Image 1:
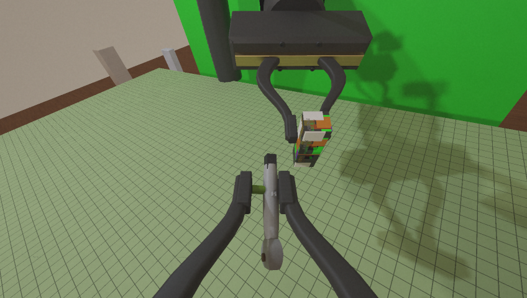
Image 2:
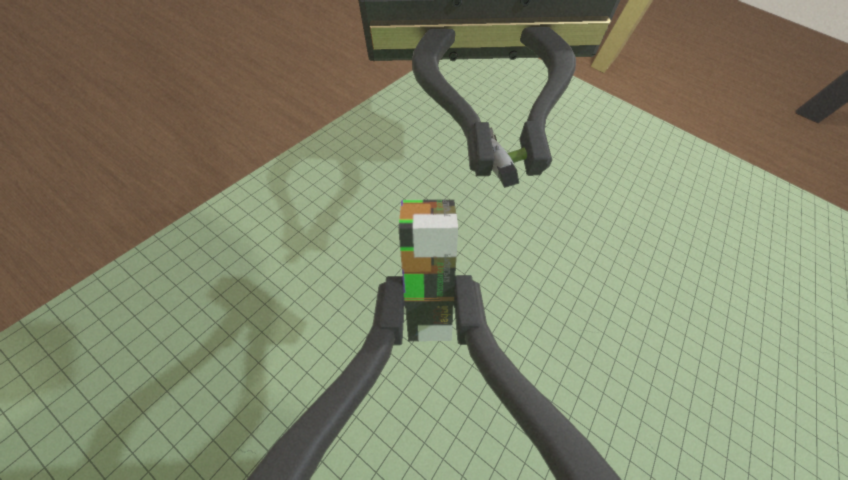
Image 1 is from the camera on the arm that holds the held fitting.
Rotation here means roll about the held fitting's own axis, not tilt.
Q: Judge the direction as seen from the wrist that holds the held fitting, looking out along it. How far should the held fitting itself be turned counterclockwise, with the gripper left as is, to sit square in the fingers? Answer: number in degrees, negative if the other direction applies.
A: +17
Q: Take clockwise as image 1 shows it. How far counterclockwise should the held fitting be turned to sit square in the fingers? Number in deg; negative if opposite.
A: +17
